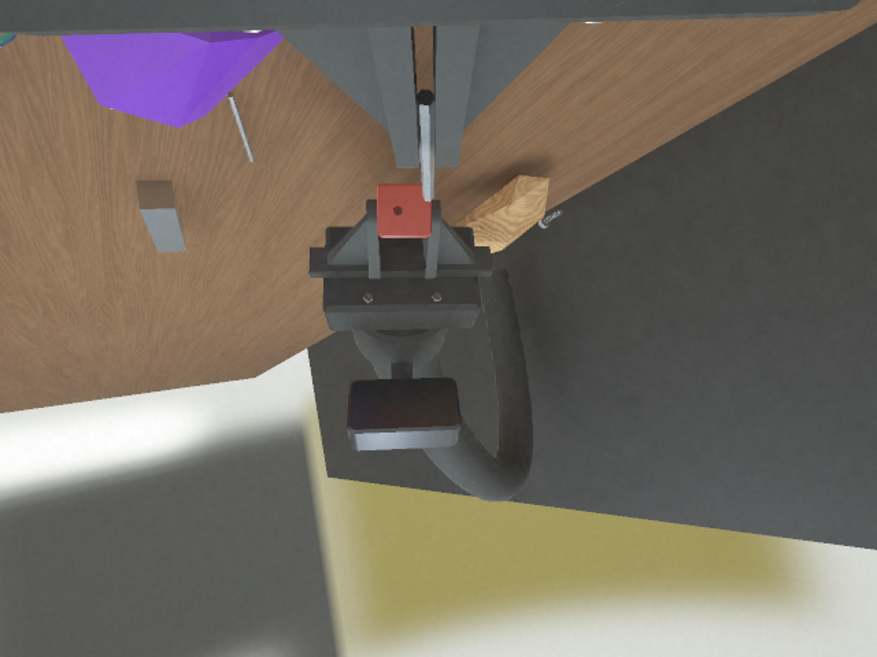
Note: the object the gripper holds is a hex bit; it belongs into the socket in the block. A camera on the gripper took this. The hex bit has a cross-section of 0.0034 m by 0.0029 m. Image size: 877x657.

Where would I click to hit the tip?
(428, 196)
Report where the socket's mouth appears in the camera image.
(397, 210)
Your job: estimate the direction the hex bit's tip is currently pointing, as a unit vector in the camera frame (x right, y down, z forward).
[0.00, -0.02, 1.00]
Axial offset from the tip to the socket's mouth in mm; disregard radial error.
Hard to tell from nearly end-on: roughly 43 to 63 mm. A side view would help.
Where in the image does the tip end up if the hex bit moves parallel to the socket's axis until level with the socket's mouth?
(418, 203)
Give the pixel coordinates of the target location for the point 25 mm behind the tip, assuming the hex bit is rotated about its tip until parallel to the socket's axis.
(436, 190)
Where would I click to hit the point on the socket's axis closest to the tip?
(401, 205)
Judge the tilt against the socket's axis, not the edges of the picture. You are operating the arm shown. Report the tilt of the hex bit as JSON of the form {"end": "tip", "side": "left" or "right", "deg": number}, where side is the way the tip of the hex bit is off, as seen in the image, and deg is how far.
{"end": "tip", "side": "right", "deg": 5}
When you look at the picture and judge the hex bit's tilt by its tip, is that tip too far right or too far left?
The tip is too far right.
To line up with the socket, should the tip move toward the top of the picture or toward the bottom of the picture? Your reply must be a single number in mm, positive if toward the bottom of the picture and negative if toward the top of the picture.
+2.7
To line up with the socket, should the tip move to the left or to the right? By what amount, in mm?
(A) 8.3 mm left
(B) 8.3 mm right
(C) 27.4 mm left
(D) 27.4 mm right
A
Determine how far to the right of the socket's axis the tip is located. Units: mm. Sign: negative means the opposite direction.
+8.3
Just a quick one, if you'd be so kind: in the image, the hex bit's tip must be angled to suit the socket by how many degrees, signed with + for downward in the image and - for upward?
-11°
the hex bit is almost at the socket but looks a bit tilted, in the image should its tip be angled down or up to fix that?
its tip should be angled up.
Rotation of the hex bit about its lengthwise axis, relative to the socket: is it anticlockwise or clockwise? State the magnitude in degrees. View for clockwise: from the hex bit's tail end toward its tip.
Can't tell exactly from this view: somewhere between 8° anticlockwise and 47° anticlockwise. I'd look again from closer, or from another side.
